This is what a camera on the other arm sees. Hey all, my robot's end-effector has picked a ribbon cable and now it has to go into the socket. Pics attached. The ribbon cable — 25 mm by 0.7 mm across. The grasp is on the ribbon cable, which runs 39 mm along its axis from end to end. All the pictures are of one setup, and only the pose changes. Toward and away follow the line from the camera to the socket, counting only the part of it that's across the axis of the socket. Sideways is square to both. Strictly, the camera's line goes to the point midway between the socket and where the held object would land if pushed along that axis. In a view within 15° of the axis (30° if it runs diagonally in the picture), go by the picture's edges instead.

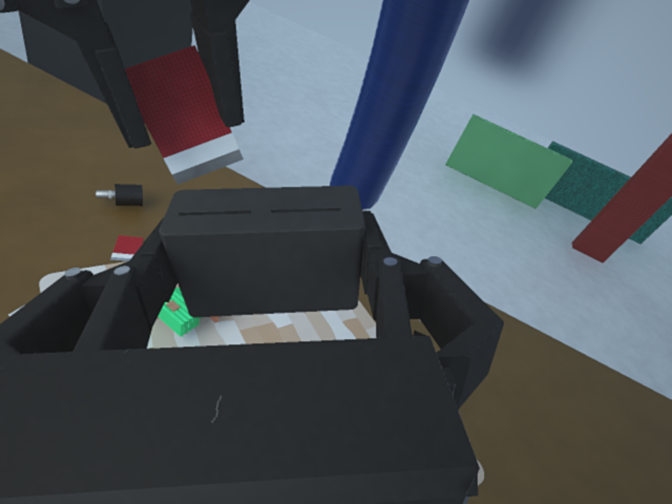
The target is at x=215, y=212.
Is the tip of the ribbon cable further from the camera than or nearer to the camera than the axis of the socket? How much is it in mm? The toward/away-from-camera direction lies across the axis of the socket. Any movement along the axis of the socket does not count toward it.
further, 5.1 mm

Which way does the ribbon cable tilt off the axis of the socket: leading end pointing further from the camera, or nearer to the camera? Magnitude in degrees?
nearer, 16 deg
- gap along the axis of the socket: 14.3 mm

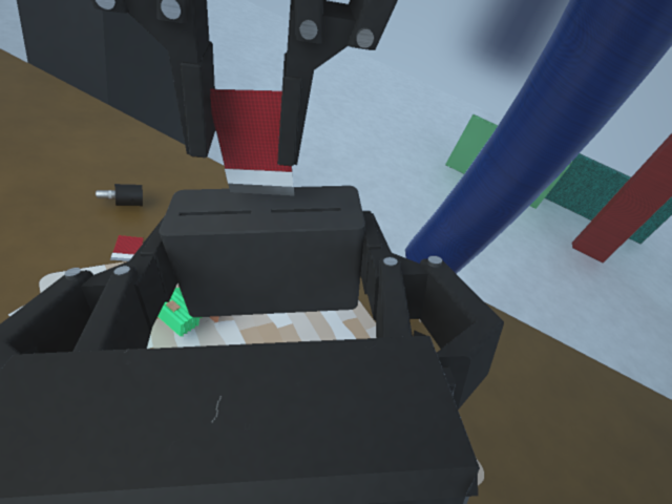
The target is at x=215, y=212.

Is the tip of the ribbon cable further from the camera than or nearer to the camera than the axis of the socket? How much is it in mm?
further, 0.8 mm
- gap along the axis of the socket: 5.0 mm

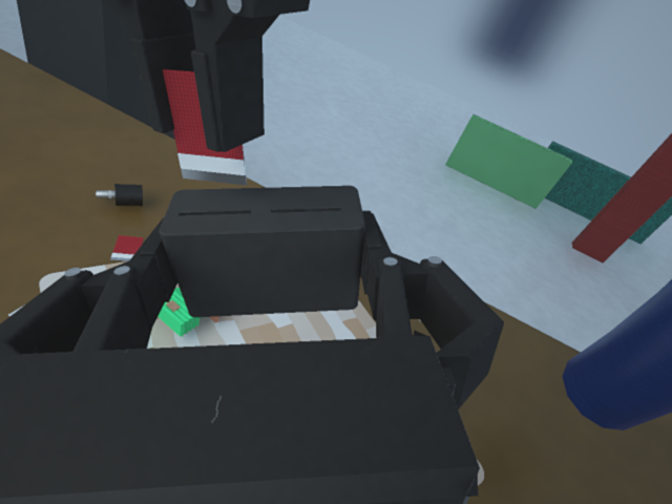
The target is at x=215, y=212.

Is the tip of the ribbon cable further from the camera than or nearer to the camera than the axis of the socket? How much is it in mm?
further, 8.8 mm

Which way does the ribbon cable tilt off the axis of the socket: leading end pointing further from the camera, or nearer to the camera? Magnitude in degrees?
nearer, 4 deg
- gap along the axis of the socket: 7.9 mm

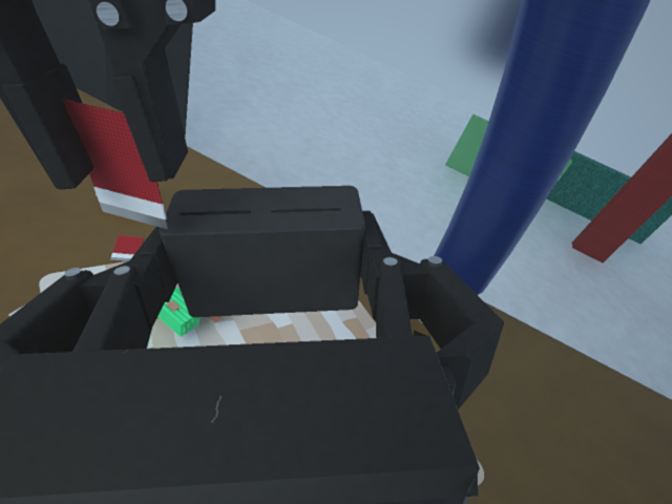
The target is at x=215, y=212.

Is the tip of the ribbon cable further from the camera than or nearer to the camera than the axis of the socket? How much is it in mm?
nearer, 1.5 mm
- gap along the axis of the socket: 6.0 mm

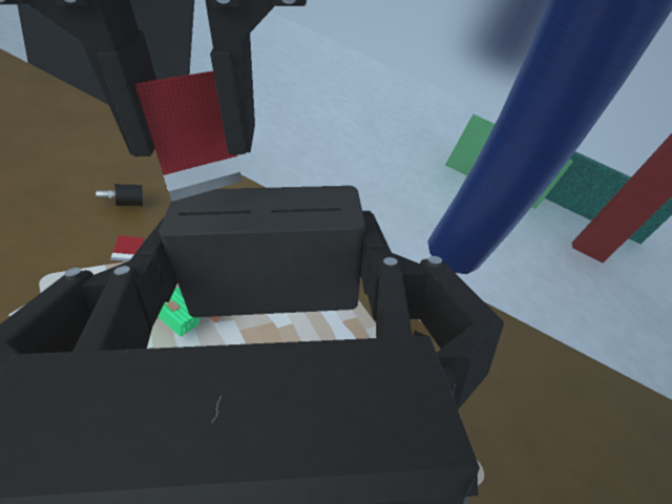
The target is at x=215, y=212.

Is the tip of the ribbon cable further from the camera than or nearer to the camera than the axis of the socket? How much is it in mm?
nearer, 2.7 mm

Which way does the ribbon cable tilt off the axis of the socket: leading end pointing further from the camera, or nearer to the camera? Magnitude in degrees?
0 deg
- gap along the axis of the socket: 11.6 mm

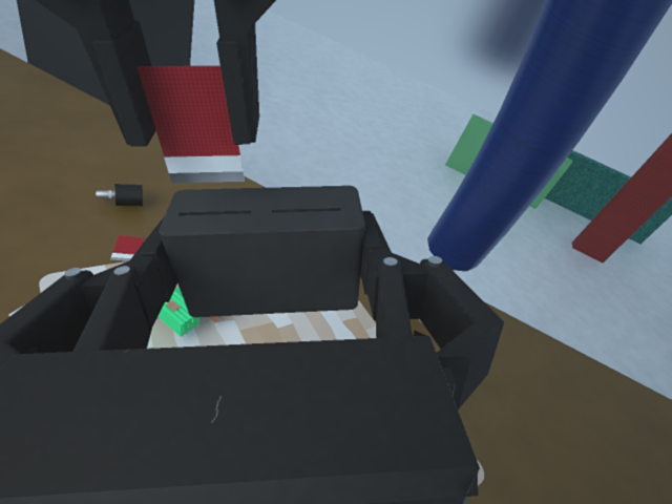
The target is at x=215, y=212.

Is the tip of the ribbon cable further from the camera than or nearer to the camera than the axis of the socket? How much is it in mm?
0.0 mm

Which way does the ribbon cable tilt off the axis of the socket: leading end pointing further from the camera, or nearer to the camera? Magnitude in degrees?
0 deg
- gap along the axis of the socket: 13.4 mm

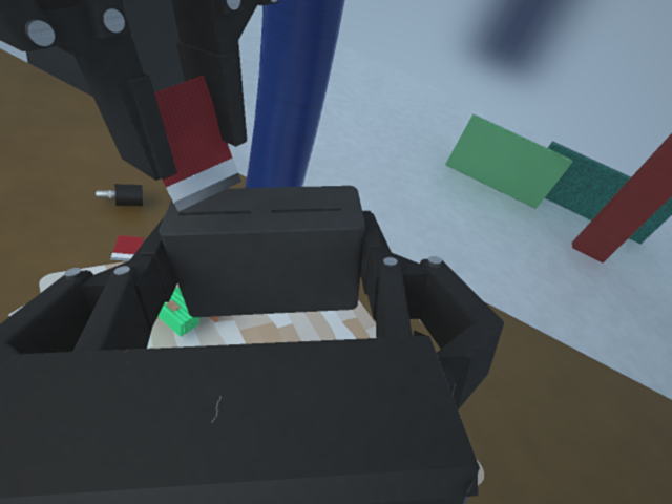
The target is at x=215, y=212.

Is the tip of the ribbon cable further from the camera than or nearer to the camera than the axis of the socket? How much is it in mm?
further, 0.5 mm
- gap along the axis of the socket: 7.2 mm

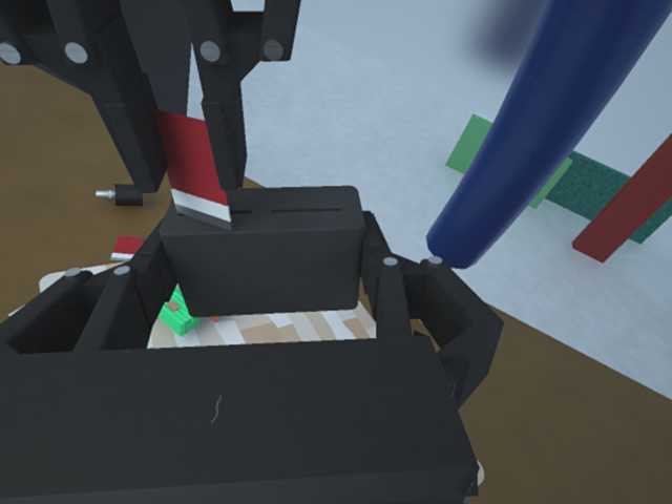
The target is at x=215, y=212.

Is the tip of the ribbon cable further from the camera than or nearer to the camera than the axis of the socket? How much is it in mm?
nearer, 4.6 mm

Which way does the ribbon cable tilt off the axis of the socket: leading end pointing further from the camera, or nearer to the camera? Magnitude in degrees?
nearer, 3 deg
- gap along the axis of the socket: 0.6 mm
